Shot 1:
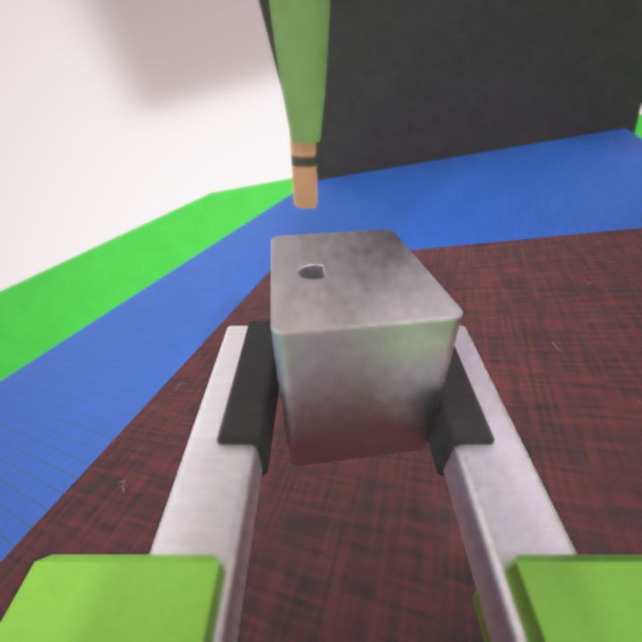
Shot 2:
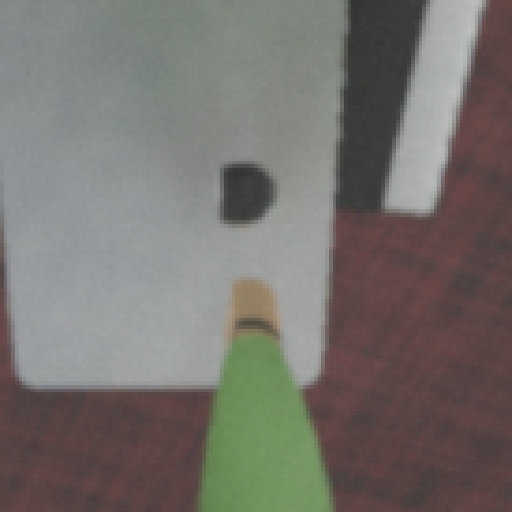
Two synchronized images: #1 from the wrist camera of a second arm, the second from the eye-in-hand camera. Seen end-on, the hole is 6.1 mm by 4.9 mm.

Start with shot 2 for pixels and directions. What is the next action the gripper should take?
Roll the grasped workpiece 8.7 deg counterclockwise, as seen from its tail end. Shift the grasped workpiece 4 mm to the near side. Then slide it straight in.
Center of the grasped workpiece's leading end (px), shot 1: [308, 204]
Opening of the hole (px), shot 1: [314, 271]
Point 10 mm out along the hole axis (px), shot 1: [312, 219]
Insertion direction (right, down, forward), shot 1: [0.01, 0.82, 0.57]
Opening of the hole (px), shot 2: [241, 196]
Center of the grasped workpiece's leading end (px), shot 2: [246, 304]
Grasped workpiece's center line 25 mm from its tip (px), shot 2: [258, 484]
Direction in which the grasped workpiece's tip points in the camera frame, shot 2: [0.01, -0.64, 0.77]
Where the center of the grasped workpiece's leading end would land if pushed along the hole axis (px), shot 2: [242, 241]
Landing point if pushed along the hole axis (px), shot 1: [310, 261]
